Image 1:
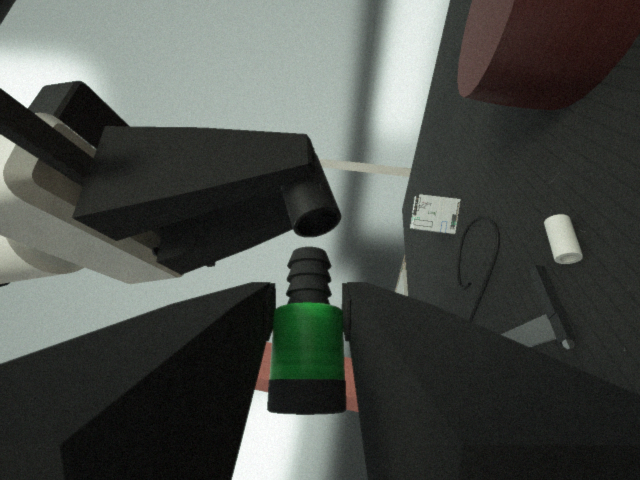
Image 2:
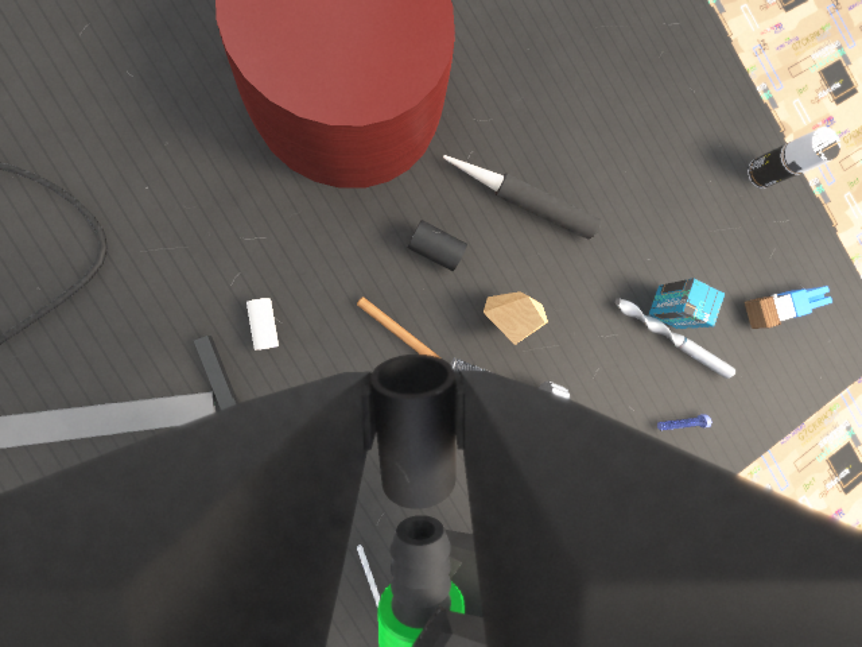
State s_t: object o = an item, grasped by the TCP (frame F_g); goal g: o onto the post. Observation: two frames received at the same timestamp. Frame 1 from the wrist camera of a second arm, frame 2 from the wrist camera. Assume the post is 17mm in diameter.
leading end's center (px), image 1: (317, 223)
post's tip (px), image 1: (309, 253)
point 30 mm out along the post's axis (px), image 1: (310, 190)
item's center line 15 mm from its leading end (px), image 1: (308, 196)
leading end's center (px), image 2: (418, 479)
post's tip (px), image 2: (420, 529)
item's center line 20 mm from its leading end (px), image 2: (415, 421)
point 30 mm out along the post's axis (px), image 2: (418, 425)
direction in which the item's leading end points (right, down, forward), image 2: [0.03, 0.91, 0.41]
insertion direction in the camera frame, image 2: [0.01, 0.99, 0.13]
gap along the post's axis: 13.1 mm
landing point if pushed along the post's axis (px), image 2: (419, 522)
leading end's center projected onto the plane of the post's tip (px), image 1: (317, 253)

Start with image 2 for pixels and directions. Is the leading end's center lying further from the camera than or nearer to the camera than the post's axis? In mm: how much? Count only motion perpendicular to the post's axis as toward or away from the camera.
3.2 mm further

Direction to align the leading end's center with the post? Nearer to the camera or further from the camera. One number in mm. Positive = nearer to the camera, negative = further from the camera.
3.2

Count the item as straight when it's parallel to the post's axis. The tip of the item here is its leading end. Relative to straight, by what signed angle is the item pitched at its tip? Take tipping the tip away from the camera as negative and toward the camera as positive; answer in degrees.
-17°

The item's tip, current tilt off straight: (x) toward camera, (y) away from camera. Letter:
y
